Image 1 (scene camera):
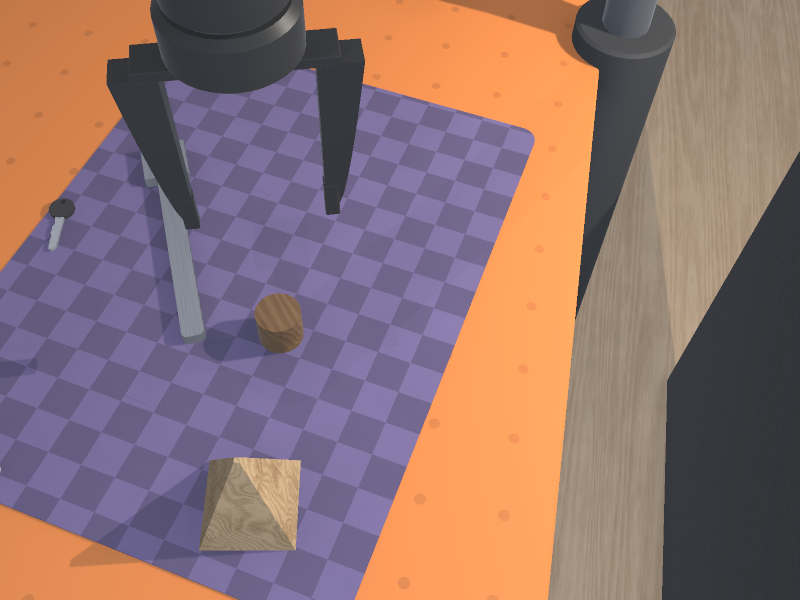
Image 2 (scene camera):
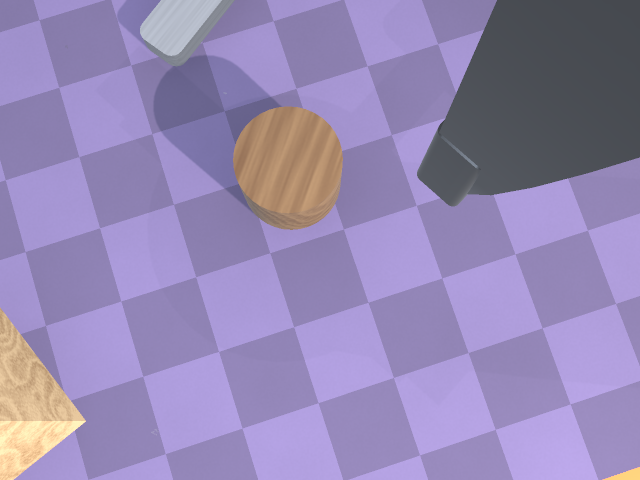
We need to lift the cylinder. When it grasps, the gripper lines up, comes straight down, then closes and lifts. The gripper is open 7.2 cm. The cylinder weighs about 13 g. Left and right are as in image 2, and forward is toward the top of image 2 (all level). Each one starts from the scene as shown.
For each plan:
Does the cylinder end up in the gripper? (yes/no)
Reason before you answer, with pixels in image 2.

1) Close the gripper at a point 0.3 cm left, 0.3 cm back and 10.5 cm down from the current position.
Open fingertips: (191, 94) and (374, 259)
Their height above the table: 2.5 cm
Way in: clear.
The fingers overlap it by 0.3 cm from their tips.
Width at the pads: 3.0 cm
Once gripped, the pads press on it about 5° from head-on.
Weight: about 13 g
Center of mass: (289, 170), 0.4 cm horizontally from the middle of where it's gripped
The pads can hold that.
Answer: yes

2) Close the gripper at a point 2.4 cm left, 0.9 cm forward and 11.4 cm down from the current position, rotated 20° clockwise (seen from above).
Open fingertips: (158, 42) and (265, 248)
Their height above the table: 1.6 cm
Way in: clear.
The fingers overlap it by 1.2 cm from their tips.
They only catch its edge, so the first finger pushes it aside.
Answer: no

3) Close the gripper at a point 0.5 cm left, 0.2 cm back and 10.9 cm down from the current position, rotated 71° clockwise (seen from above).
Open fingertips: (221, 287) and (323, 67)
Their height above the table: 2.1 cm
Way in: clear.
The fingers overlap it by 0.7 cm from their tips.
Width at the pads: 3.0 cm
Once gripped, the pads press on it head-on.
Weight: about 13 g
Center of mass: (289, 170), 0.3 cm horizontally from the middle of where it's gripped
The pads can hold that.
Answer: yes

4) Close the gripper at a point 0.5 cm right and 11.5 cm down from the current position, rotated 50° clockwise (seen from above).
Open fingertips: (301, 294) and (312, 59)
Their height above the table: 1.6 cm
Way in: clear.
The fingers overlap it by 1.2 cm from their tips.
Width at the pads: 3.0 cm
Once gripped, the pads press on it about 10° from head-on.
Weight: about 13 g
Center of mass: (289, 170), 0.5 cm horizontally from the middle of where it's gripped
The pads can hold that.
Answer: yes

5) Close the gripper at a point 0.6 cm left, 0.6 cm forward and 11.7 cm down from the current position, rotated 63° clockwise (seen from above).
Open fingertips: (241, 269) and (305, 46)
Their height above the table: 1.3 cm
Way in: clear.
The fingers overlap it by 1.5 cm from their tips.
Width at the pads: 3.0 cm
Once gripped, the pads press on it about 10° from head-on.
Weight: about 13 g
Center of mass: (289, 170), 0.6 cm horizontally from the middle of where it's gripped
The pads can hold that.
Answer: yes

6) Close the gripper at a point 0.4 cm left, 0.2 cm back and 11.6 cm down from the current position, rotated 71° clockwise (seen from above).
Open fingertips: (227, 290) and (326, 76)
Their height above the table: 1.4 cm
Way in: clear.
The fingers overlap it by 1.4 cm from their tips.
Width at the pads: 3.0 cm
Once gripped, the pads press on it head-on.
Weight: about 13 g
Center of mass: (289, 170), 0.2 cm horizontally from the middle of where it's gripped
The pads can hold that.
Answer: yes
